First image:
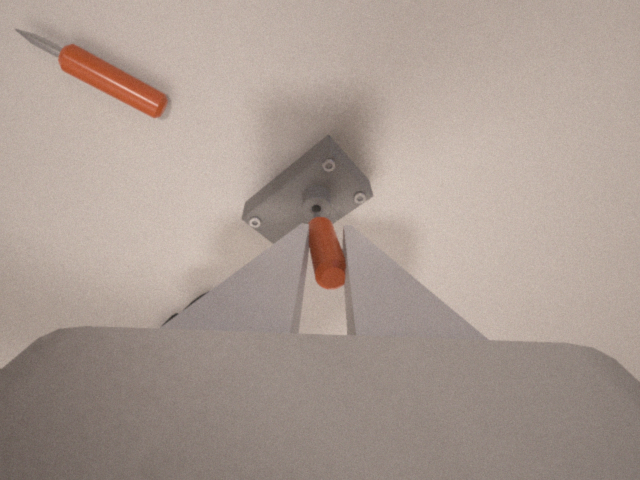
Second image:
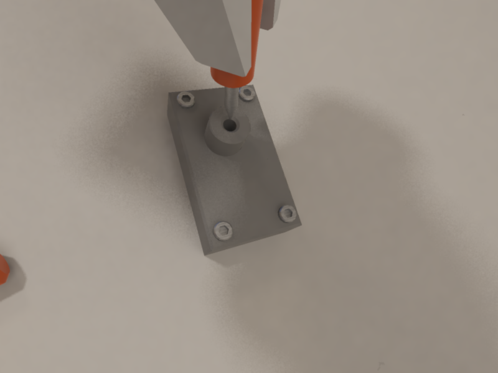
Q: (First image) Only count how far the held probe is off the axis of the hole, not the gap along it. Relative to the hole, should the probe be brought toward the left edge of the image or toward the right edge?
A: It should be brought toward the right edge.
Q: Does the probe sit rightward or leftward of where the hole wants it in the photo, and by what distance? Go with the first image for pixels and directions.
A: Leftward, 1 mm
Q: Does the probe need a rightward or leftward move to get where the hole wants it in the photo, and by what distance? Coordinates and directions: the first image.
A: Rightward, 1 mm
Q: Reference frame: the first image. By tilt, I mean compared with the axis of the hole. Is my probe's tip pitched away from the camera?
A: Yes.
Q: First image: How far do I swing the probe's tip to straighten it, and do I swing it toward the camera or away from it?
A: 14°, toward the camera
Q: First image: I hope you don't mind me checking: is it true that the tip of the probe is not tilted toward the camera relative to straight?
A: Yes
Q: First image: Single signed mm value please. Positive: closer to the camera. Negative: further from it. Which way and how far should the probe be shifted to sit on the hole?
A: -1
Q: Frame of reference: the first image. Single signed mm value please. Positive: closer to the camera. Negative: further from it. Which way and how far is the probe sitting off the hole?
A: 1
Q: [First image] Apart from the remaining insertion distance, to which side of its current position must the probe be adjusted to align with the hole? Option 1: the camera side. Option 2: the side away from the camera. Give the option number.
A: 2
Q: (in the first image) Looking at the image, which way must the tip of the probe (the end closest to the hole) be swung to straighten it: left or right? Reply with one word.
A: right
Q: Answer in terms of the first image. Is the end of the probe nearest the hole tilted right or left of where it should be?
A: left
